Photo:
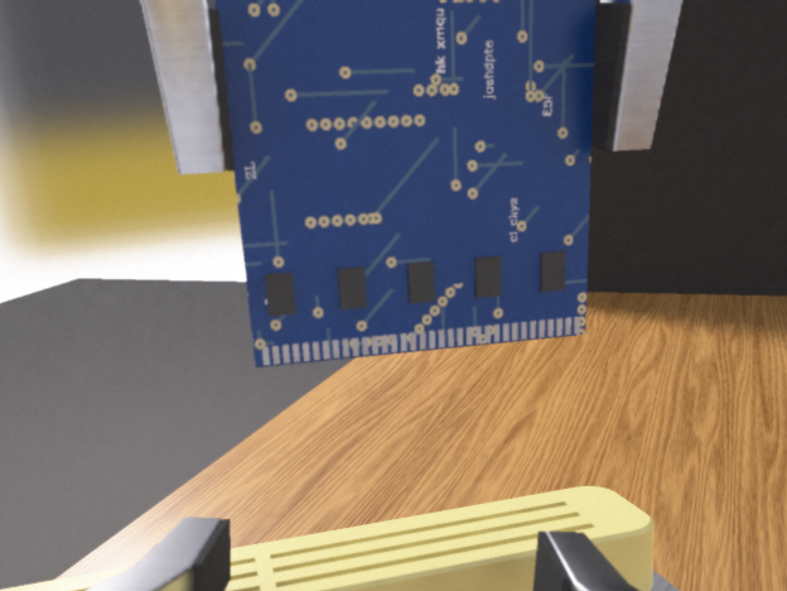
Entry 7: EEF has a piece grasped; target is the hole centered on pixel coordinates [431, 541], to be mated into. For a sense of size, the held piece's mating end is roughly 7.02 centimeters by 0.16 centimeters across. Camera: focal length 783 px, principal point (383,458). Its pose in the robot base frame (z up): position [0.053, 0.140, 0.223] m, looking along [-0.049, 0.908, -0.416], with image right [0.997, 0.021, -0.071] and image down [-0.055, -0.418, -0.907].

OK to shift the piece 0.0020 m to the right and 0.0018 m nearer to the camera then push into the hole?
Not yet. That move goes the wrong way. Swing the piece's tail end 2 degrees to the left, pivoting on its leading end. Shift the piece 0.0020 m to the left and 0.0018 m nearer to the camera. Then guide it straight in.
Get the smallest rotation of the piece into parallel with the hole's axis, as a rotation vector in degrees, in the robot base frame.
[0, -2, 0]
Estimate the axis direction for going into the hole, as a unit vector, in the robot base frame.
[0.02, -0.09, -1.00]
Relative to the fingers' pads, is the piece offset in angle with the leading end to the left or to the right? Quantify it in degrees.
0 degrees
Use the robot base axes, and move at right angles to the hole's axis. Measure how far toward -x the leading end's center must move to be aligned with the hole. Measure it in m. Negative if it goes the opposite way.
0.0020
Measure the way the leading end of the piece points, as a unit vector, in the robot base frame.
[-0.01, -0.09, -1.00]
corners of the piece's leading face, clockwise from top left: (262,365), (576,334), (579,335), (262,367)
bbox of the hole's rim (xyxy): [275, 512, 579, 572]
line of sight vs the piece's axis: 78 degrees
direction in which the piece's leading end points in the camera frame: [0.06, 0.94, 0.33]
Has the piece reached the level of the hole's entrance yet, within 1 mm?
no
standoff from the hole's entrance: 0.0425 m
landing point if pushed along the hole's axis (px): (440,536)
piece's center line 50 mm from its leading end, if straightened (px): (406,84)
